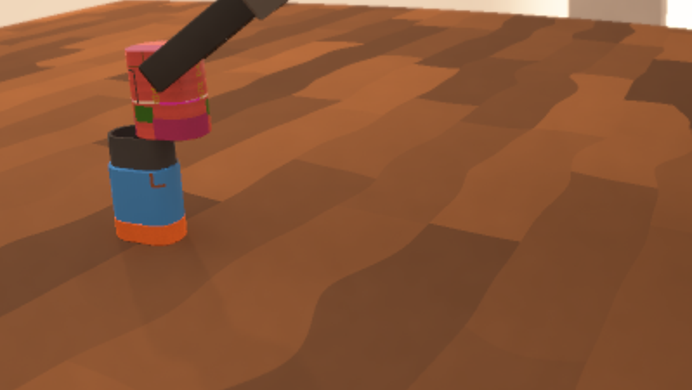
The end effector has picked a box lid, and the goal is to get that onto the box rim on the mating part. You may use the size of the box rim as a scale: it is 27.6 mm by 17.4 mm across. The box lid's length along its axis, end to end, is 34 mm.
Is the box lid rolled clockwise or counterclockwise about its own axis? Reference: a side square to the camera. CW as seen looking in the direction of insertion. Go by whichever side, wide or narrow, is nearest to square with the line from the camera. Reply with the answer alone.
Clockwise
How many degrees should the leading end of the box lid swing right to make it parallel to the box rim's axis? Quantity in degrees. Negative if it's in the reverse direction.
-1
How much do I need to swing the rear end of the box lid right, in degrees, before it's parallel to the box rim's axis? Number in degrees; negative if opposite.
1
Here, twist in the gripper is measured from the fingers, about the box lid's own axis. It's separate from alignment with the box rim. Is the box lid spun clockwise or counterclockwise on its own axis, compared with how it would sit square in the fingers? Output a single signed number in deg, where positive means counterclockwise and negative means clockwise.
-20
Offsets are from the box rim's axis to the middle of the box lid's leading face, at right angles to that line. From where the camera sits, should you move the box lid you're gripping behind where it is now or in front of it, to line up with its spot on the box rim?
Behind
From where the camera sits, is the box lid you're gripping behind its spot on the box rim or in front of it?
In front
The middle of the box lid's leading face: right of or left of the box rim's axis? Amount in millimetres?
Right, 13.3 mm
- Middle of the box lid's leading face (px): [173, 132]
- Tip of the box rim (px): [139, 132]
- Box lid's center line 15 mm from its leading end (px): [169, 95]
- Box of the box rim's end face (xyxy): [107, 124, 173, 139]
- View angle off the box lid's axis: 74°
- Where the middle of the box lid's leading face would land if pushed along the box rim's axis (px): [174, 133]
